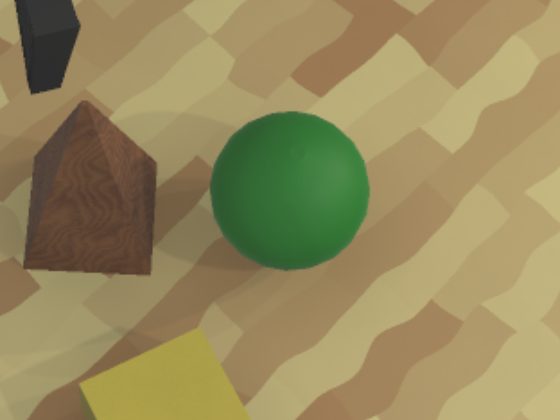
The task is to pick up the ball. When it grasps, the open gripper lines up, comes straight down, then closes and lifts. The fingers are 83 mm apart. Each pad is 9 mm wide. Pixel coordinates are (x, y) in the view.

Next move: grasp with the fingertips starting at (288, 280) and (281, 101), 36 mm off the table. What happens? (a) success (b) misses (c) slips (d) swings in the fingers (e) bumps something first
a
